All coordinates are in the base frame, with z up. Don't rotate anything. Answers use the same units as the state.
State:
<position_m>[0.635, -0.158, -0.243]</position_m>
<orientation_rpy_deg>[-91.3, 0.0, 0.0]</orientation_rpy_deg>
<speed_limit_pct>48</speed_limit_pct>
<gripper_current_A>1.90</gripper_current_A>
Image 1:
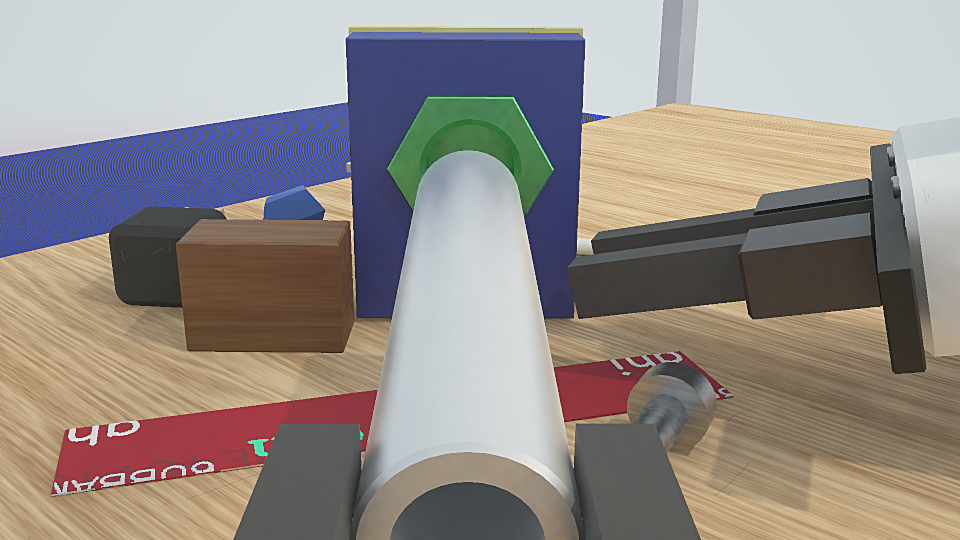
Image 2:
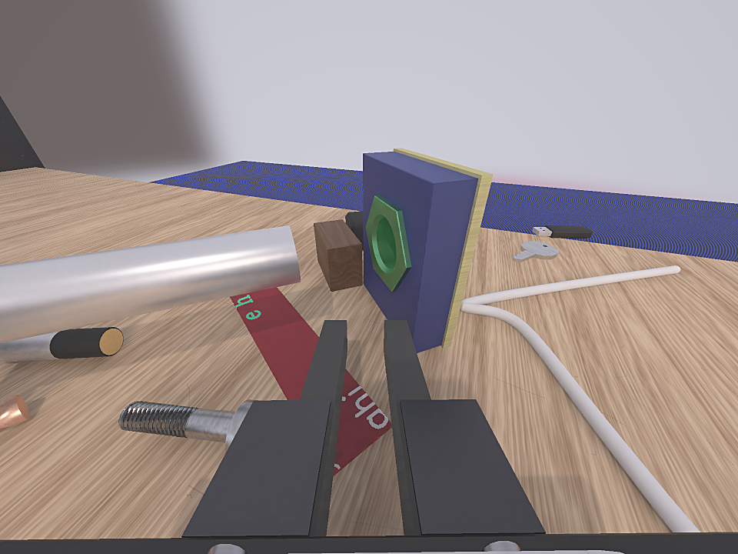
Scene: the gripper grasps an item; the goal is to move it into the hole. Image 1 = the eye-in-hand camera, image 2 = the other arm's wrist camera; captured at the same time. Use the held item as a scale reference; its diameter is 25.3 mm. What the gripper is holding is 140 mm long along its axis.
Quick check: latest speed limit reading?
48%
